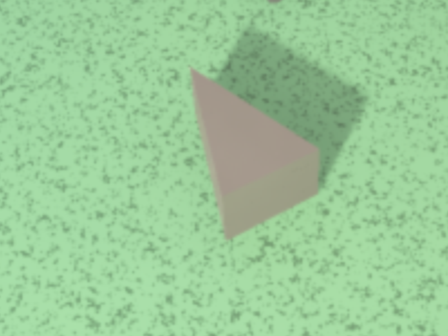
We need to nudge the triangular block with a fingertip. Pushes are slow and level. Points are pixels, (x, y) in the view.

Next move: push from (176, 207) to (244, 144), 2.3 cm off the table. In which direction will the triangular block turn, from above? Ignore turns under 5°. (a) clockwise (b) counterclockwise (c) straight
b
